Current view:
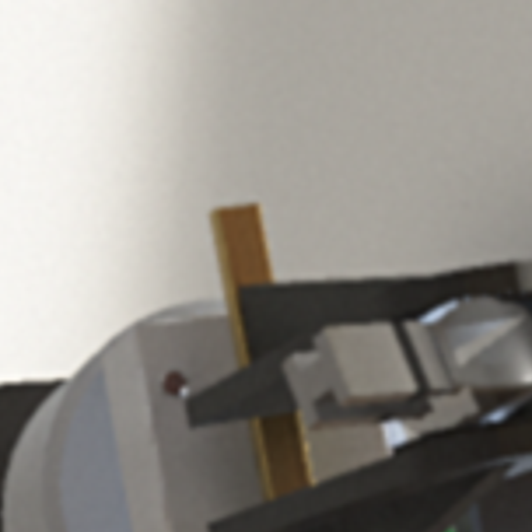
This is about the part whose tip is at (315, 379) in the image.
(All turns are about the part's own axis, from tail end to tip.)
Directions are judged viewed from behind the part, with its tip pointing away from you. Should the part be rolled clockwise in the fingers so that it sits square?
no
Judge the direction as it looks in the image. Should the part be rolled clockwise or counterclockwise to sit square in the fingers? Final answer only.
clockwise
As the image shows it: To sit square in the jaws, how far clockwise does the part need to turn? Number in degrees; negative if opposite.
15
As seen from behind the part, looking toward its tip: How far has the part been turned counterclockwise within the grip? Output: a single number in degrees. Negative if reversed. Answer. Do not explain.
-15
